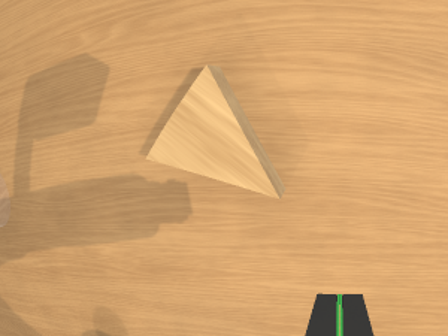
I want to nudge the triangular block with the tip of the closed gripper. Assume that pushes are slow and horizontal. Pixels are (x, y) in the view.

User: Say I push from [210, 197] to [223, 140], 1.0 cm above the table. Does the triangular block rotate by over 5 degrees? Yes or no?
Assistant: Yes
